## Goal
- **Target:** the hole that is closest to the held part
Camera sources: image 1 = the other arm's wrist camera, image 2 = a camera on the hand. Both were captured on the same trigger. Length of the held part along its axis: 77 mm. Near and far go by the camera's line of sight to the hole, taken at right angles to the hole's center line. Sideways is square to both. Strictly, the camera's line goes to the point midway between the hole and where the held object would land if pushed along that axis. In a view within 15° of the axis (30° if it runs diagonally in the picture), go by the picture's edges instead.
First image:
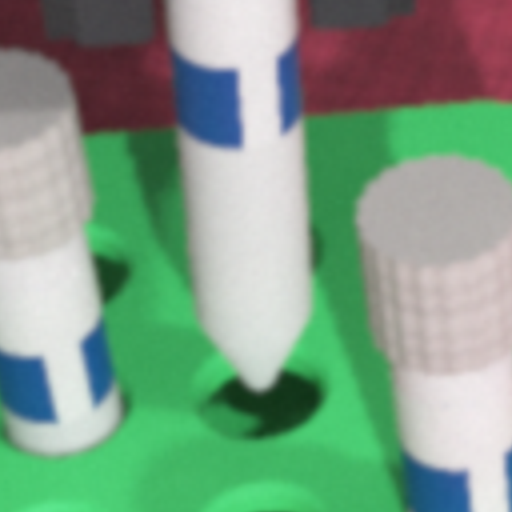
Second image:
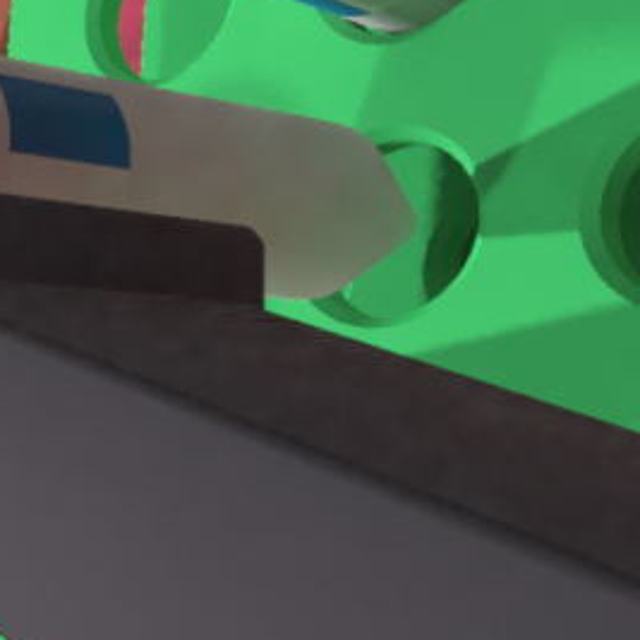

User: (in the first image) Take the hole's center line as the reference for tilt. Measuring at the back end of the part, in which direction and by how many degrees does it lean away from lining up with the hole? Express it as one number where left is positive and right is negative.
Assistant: -3°
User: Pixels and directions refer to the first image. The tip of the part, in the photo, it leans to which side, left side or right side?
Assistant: left
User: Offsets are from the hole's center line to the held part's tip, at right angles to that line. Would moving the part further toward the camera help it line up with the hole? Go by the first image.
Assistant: Yes
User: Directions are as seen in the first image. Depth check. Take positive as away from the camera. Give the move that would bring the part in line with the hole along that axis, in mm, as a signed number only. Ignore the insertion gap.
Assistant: -1.2
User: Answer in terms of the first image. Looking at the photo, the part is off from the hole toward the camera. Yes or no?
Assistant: No
